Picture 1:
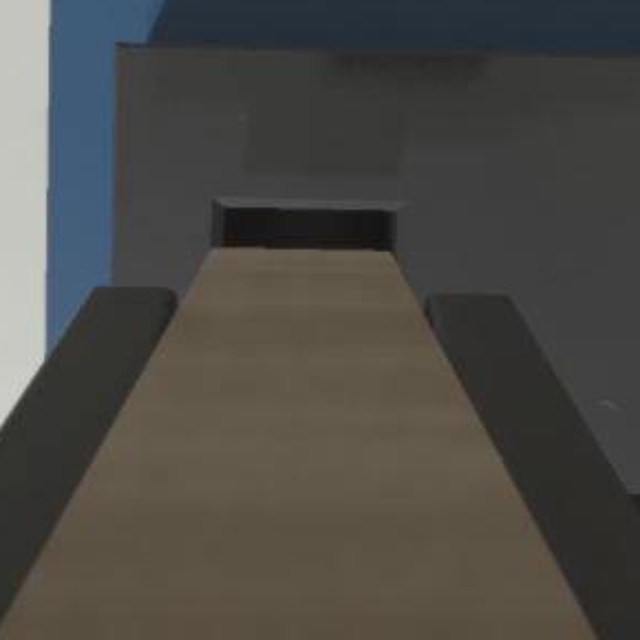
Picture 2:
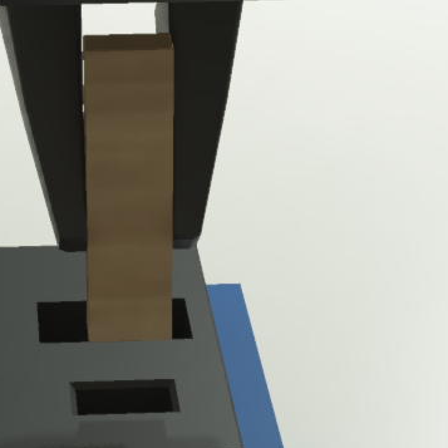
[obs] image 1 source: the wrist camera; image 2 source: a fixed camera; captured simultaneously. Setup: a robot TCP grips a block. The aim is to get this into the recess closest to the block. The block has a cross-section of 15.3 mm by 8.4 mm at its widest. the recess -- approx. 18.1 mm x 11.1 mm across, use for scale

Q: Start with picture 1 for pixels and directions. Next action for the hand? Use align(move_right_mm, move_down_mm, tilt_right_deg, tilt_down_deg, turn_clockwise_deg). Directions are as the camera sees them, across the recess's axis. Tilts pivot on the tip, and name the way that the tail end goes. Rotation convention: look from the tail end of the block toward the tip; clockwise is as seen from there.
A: align(0.9, 0.0, 0, 0, 0)
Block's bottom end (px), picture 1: (299, 296)
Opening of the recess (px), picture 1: (309, 264)
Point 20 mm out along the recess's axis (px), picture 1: (310, 316)
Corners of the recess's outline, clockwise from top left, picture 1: (222, 208), (398, 212), (395, 319), (220, 315)
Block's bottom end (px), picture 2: (128, 332)
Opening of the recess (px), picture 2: (124, 396)
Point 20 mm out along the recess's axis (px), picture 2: (124, 302)
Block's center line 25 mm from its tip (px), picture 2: (128, 208)
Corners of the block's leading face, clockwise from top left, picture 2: (86, 323), (167, 320), (171, 340), (89, 343)
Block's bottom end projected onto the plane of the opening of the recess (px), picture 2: (128, 396)
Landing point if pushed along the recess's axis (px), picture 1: (300, 263)
